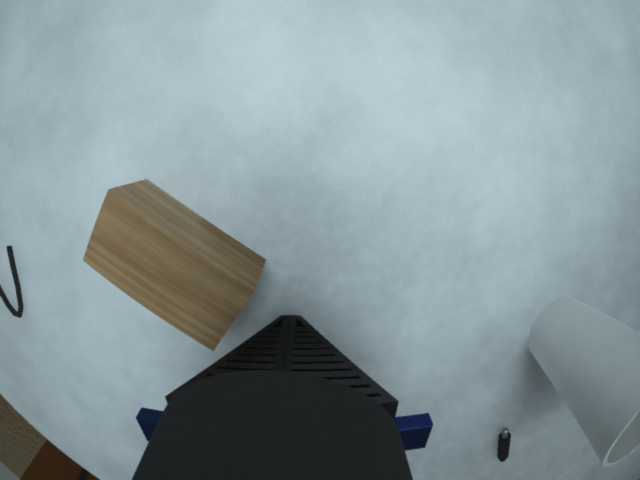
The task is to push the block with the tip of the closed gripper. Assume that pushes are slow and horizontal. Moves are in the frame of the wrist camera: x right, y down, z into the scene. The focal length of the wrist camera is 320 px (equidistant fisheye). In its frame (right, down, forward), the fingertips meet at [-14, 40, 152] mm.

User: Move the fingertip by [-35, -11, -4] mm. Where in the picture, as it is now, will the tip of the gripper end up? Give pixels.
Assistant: [218, 298]

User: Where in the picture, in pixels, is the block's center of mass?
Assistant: [174, 260]

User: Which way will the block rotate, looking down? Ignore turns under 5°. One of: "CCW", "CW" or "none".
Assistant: CW

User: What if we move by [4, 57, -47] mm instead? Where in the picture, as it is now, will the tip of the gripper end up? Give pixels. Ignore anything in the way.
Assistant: [294, 477]
